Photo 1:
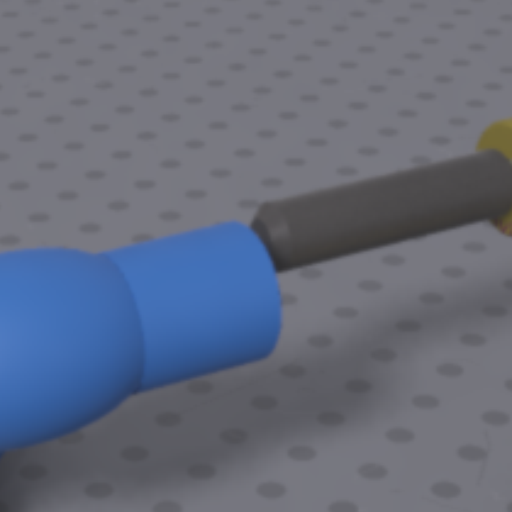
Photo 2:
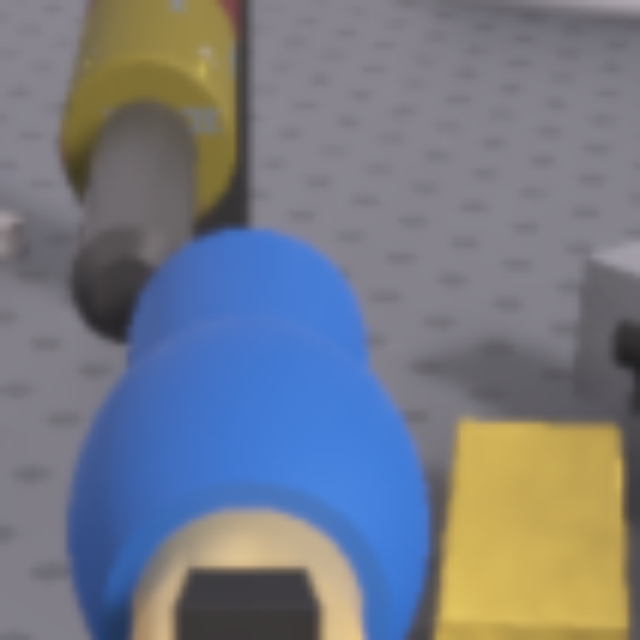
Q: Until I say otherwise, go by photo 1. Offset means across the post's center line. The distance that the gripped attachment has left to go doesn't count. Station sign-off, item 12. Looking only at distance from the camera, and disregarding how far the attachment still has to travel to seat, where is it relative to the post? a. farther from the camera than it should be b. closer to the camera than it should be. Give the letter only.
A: b
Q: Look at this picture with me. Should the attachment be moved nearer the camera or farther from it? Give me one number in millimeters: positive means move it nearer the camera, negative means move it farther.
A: -8 mm
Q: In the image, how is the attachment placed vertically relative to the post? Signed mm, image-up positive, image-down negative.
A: -6 mm
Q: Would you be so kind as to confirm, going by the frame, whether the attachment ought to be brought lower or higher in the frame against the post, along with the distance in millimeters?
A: Higher, 6 mm
